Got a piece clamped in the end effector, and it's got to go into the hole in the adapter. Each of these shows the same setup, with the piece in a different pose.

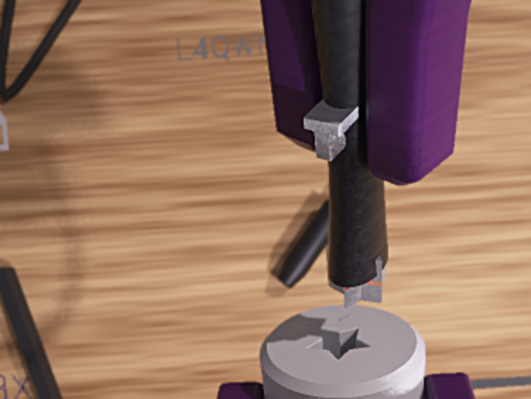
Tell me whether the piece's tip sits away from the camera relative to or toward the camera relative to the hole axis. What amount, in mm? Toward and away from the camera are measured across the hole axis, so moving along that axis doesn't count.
0.8 mm away
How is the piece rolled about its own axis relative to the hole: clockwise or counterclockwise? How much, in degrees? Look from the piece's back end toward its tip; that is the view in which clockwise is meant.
27° clockwise
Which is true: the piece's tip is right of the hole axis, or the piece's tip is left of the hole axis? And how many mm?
3.7 mm right
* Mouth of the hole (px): (338, 341)

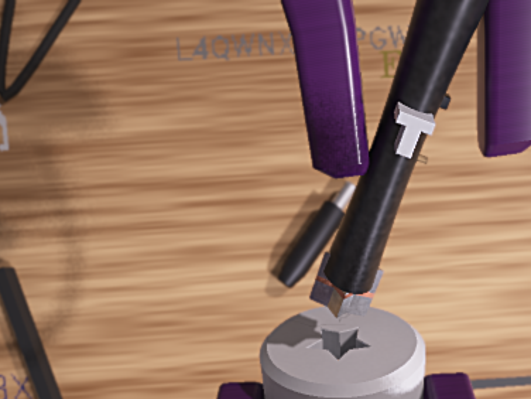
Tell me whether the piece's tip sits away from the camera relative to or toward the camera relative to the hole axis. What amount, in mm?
0.0 mm
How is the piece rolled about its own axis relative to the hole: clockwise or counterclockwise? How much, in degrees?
0°
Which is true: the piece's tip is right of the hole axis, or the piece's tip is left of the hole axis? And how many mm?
0.0 mm
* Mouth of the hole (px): (338, 341)

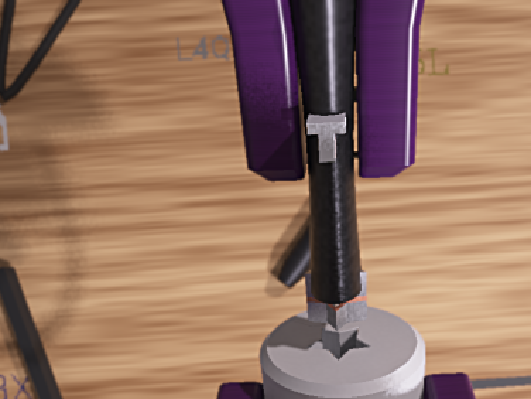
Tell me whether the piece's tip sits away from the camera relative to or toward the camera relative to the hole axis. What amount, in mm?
0.0 mm
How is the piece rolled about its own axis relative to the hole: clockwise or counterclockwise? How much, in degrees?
0°
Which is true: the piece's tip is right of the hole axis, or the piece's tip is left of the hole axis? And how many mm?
0.0 mm
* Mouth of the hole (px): (338, 341)

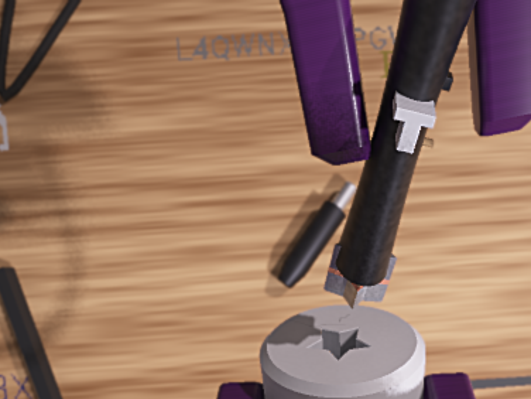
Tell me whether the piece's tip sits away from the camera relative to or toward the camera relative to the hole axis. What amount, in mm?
0.2 mm toward
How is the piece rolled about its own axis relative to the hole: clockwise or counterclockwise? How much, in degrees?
0°
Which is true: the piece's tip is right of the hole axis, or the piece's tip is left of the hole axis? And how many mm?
2.6 mm right
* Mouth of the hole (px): (338, 341)

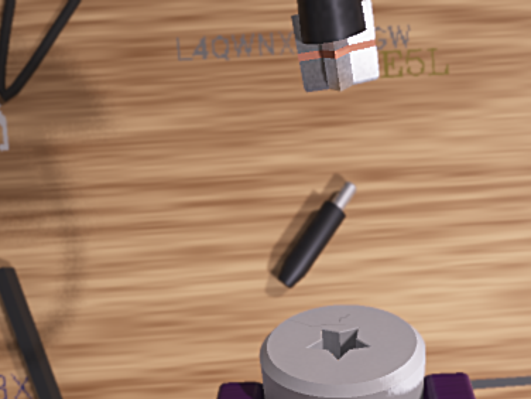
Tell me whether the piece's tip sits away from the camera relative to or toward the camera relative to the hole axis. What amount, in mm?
1.1 mm toward
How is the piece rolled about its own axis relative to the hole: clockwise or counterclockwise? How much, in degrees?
0°
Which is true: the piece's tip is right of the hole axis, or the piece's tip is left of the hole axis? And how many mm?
1.9 mm right
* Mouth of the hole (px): (338, 341)

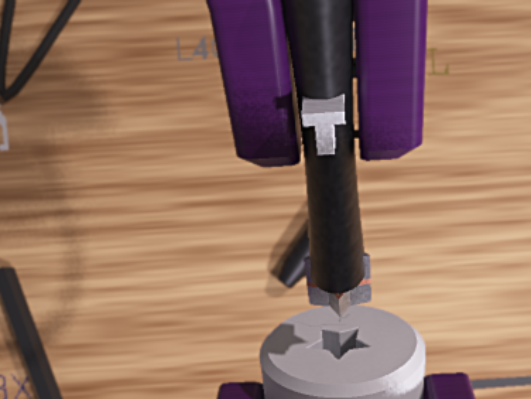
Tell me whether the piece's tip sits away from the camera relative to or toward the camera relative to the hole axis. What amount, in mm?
3.4 mm toward
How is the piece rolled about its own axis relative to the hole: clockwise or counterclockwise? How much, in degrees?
1° counterclockwise
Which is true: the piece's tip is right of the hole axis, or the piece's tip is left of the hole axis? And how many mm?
0.5 mm right
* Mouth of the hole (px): (338, 341)

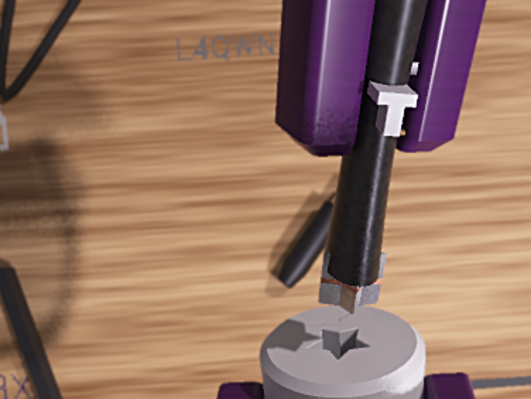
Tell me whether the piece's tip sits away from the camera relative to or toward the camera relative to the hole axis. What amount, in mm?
2.6 mm toward
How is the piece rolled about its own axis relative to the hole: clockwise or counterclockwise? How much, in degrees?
14° counterclockwise
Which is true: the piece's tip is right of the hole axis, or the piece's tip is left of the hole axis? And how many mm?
1.4 mm right
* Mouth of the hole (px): (338, 341)

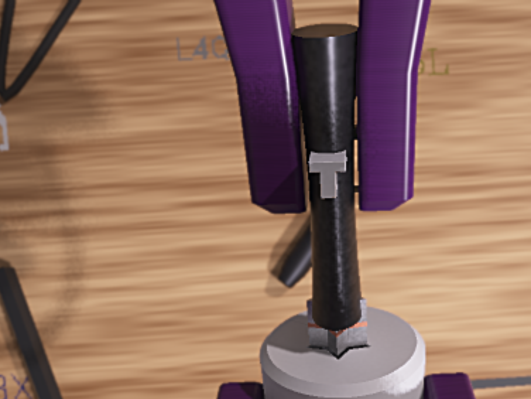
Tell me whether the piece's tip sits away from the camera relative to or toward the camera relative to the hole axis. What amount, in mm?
0.0 mm
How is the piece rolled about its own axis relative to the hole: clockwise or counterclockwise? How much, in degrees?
0°
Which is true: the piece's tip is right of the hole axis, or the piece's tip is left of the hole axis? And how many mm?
0.1 mm left
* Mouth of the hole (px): (338, 341)
